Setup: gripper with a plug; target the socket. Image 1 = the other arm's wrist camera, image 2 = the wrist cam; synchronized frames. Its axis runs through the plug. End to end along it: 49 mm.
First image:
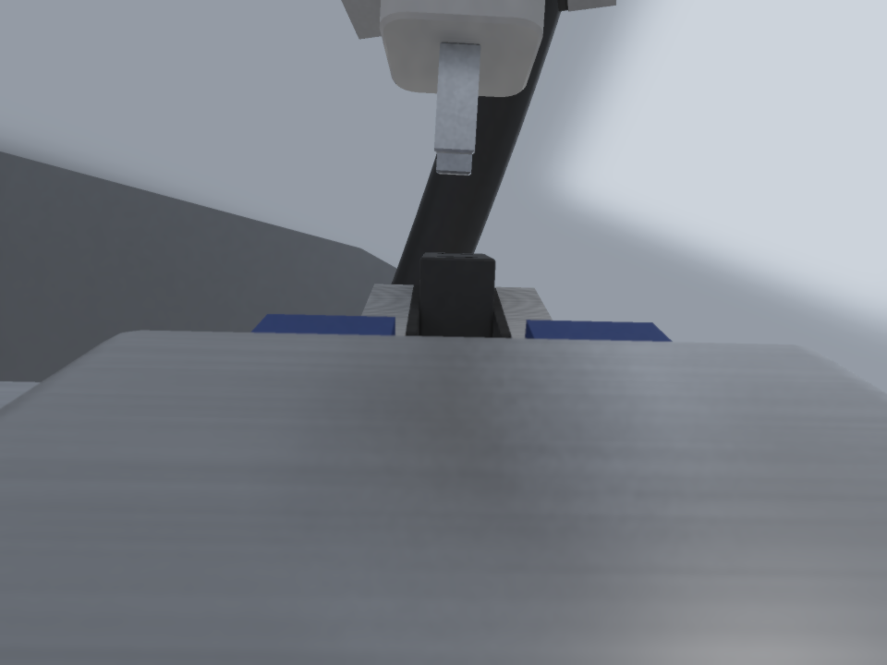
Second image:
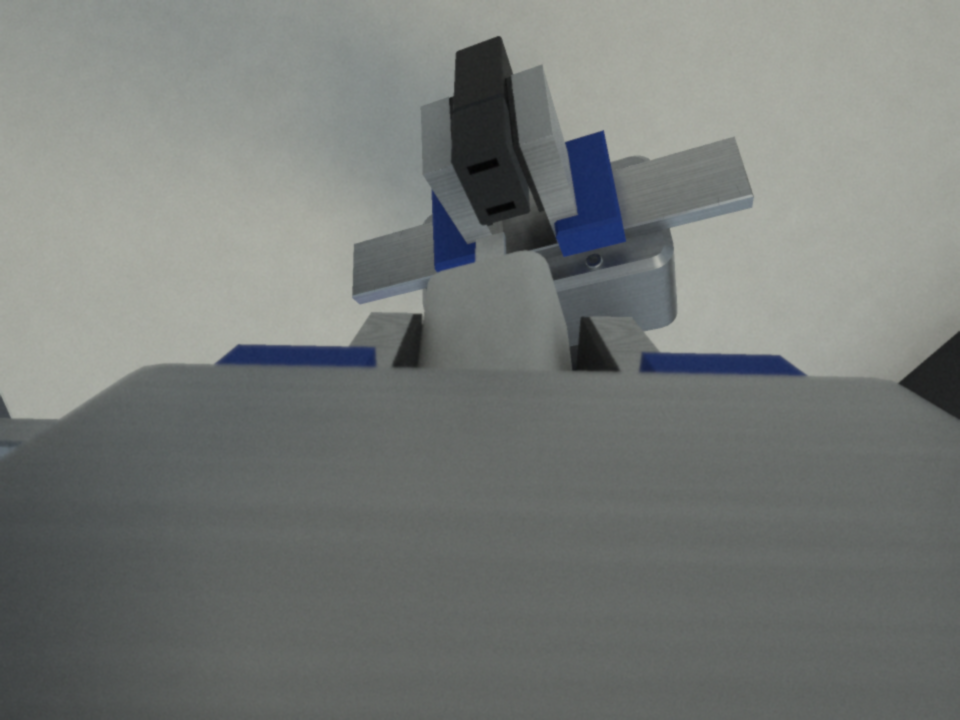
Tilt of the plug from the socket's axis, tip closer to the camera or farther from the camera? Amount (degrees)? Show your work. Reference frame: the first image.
If it were straight, the plug would be seen about 97° from end-on
It's seen about 105° from end-on
Its rear end leans 105 - 97 = 8° farther from the camera, so its tip points closer to the camera
So: closer, 8°
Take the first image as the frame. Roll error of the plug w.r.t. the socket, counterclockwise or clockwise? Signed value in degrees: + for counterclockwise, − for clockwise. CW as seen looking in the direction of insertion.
-1
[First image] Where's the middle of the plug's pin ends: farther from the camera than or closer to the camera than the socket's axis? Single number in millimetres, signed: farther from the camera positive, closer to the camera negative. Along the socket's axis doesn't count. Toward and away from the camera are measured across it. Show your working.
The first image: tip at [453, 164], socket at [456, 255]
The second image: tip at [499, 259], socket at [492, 188]
Let g be the gap along the axis, d the offset away from the first image's camera, and s the offset to the right in the first image
s ≈ -0.9 mm
In the first image it looks 15.1 mm out along the axis: 1.0 g + 0.04 d = 15.1
In the second image it looks 15.5 mm out along the axis: 0.63 g - 0.75 d - 0.22 s = 15.5
Solving: g = 15.4 mm, d = -7.5 mm
So: -7.5
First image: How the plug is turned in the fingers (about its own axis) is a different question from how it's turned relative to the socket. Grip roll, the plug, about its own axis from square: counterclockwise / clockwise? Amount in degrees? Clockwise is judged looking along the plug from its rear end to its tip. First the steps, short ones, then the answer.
Across its tip, its midline runs from [435, 163] to [472, 165]
Square in the fingers, that would run from [436, 165] to [471, 163]
So it's rolled about 19° counterclockwise
So: counterclockwise, 19°
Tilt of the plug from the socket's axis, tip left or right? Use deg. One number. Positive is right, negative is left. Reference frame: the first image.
-2
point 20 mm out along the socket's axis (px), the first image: [459, 143]
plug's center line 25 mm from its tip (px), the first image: [462, 11]
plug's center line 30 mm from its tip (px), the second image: [500, 355]
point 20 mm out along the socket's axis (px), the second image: [493, 250]
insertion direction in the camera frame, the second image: [0.00, -0.83, 0.55]
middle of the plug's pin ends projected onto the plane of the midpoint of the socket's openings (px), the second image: [497, 213]
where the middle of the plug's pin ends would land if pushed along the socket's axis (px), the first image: [451, 257]
